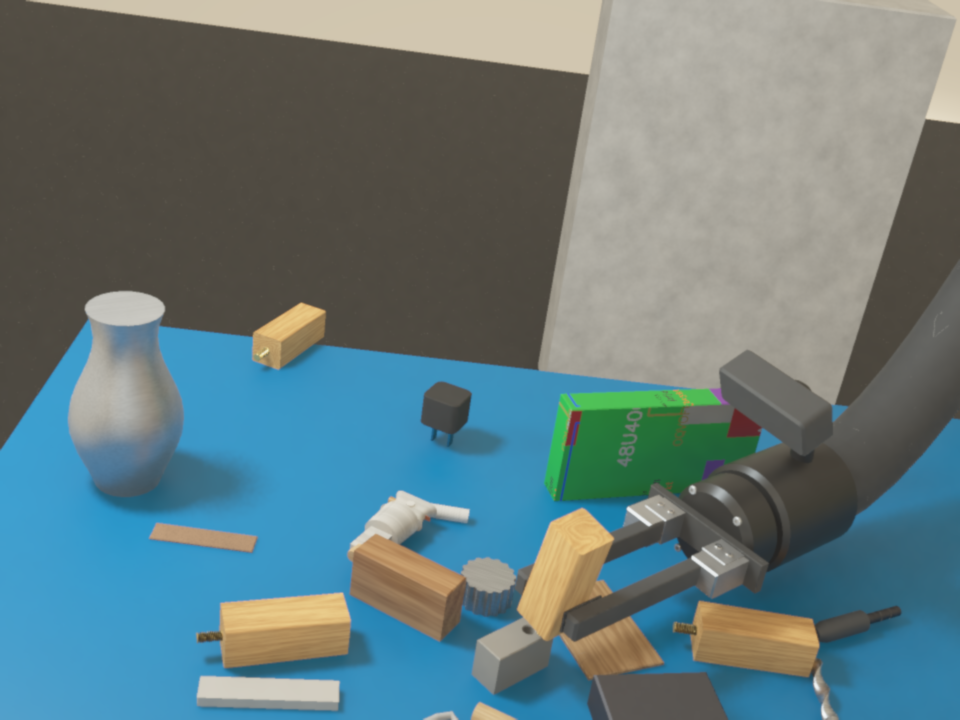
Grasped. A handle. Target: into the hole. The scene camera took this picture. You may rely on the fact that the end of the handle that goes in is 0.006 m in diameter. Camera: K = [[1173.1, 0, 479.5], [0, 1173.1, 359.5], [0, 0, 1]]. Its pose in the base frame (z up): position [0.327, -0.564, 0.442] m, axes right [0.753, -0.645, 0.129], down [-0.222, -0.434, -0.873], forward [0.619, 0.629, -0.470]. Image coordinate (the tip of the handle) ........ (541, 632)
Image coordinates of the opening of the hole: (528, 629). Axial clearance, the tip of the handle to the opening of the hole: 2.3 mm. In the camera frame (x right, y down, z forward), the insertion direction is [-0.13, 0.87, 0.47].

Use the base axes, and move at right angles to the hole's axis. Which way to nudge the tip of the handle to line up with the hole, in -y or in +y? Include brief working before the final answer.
Move right ≈ -6.9 mm, along [0.64, -0.77, 0.00]
Move away from the camera ≈ 2.6 mm, along [0.77, 0.64, 0.00]
y: -6.9 × -0.77 + 2.6 × 0.64 = 7.0 mm
Answer: +y
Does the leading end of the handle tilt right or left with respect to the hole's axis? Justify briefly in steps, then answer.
Leading end at (541, 632)
50 mm back along its center line: (566, 569)
If it were straight, that would be at (556, 557)
The difference has a component of 12.2 px right
At about 1.98 px/mm, that's 12.2 / 1.98 = 6.2 mm
Its top leans asin(6.2 / 50) = 7° that way, so its leading end points left
Answer: left
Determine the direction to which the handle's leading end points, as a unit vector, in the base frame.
[0.02, 0.18, -0.98]
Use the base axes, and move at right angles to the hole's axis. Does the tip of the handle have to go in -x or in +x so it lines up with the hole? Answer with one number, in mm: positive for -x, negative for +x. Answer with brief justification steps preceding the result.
Move right ≈ -6.9 mm, along [0.64, -0.77, 0.00]
Move away from the camera ≈ 2.6 mm, along [0.77, 0.64, 0.00]
x: -6.9 × 0.64 + 2.6 × 0.77 = -2.4 mm
Answer: 2.4
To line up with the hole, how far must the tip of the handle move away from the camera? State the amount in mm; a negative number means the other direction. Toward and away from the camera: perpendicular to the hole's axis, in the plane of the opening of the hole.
2.6
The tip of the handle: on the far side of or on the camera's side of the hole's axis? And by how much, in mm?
2.6 mm to the camera's side
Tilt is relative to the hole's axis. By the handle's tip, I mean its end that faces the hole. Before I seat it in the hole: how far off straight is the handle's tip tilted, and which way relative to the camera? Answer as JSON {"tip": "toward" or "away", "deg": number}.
{"tip": "away", "deg": 8}
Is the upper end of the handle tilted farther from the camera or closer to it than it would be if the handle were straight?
closer
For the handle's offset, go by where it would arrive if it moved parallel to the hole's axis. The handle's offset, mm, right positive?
6.9 mm
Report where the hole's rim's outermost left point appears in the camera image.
(522, 628)
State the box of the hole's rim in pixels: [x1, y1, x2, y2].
[522, 625, 535, 633]
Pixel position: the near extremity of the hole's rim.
(528, 633)
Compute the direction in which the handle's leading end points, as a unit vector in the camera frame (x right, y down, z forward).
[-0.23, 0.78, 0.59]
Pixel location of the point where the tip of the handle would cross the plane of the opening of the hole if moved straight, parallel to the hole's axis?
(540, 635)
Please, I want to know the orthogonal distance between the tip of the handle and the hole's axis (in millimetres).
7.4
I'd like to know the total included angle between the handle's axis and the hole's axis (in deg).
10
